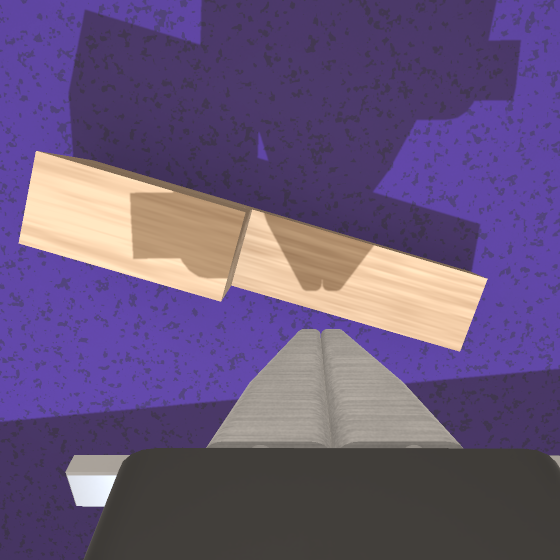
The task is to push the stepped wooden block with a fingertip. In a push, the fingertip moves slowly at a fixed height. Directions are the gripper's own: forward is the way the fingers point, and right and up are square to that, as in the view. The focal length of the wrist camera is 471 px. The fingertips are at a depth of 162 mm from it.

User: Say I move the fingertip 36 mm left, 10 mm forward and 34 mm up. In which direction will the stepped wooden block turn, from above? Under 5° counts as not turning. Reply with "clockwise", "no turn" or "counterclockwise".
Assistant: no turn
